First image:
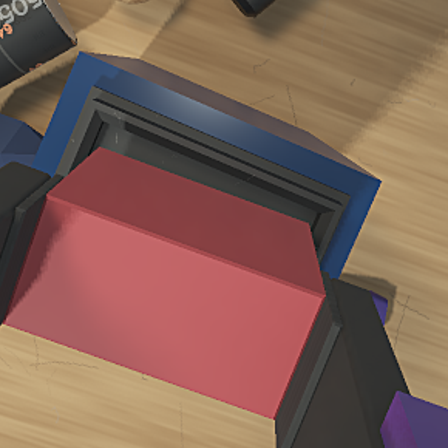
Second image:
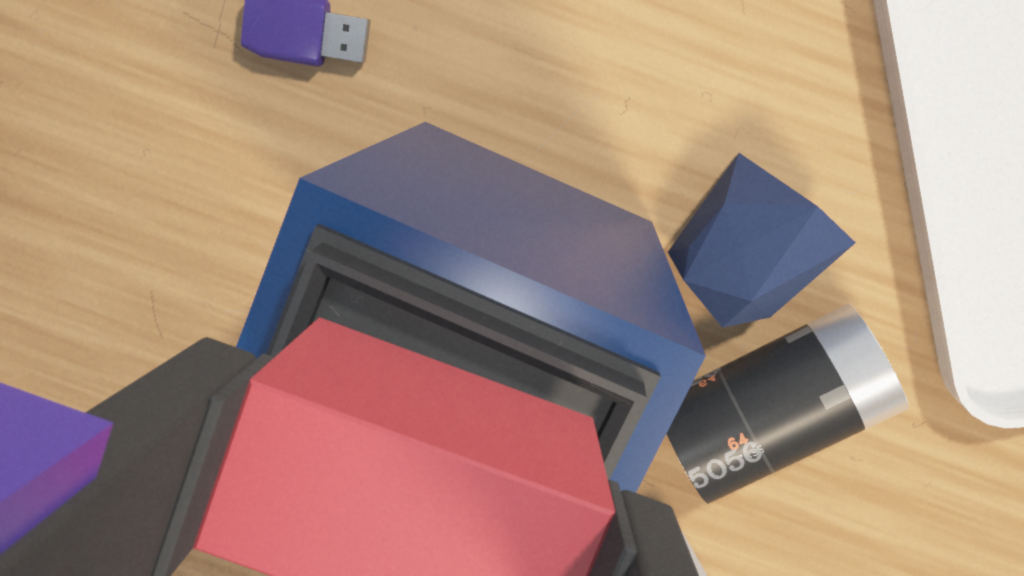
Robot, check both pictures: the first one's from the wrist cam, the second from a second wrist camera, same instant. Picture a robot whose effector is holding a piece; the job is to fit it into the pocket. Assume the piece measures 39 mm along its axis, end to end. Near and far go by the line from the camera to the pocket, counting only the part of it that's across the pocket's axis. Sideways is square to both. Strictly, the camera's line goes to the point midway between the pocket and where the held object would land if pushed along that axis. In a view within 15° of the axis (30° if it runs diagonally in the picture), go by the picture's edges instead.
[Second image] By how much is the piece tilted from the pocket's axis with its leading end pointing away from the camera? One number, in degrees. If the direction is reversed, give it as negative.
6
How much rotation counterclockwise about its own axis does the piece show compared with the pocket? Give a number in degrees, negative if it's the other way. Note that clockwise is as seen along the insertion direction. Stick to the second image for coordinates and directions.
3
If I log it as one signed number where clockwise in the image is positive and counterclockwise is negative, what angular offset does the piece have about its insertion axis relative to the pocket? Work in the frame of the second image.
-3°
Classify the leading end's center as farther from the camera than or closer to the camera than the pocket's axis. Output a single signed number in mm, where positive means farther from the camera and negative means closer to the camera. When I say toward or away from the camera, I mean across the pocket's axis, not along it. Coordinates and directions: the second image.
0.1
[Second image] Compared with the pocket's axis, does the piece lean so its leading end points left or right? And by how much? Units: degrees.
left, 1°
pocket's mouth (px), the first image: (187, 228)
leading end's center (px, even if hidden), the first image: (186, 233)
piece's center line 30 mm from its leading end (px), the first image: (169, 289)
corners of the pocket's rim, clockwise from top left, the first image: (101, 121), (322, 215), (270, 333), (49, 242)
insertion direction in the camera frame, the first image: [-0.05, -0.07, 1.00]
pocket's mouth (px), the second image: (438, 418)
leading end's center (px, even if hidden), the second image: (433, 431)
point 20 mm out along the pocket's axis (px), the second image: (417, 470)
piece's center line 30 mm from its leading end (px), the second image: (410, 503)
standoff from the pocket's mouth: 5.0 mm
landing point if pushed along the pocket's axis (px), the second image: (437, 419)
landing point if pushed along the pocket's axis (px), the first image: (187, 228)
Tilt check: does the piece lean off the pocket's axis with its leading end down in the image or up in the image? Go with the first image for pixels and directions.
up
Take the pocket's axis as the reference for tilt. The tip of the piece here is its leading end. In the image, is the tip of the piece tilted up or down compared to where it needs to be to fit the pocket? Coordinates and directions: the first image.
up
